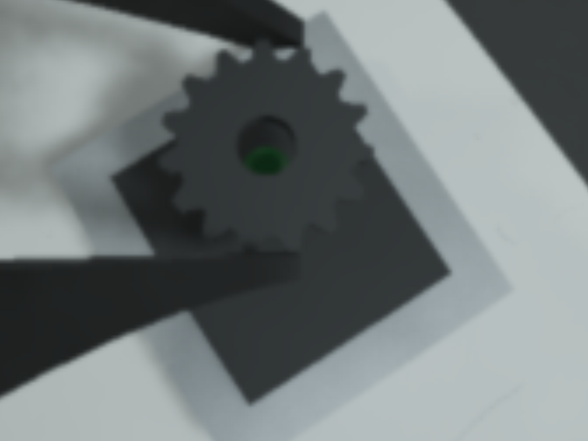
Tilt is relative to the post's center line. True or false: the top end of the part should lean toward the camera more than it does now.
False
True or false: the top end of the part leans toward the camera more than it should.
True
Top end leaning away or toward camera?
toward
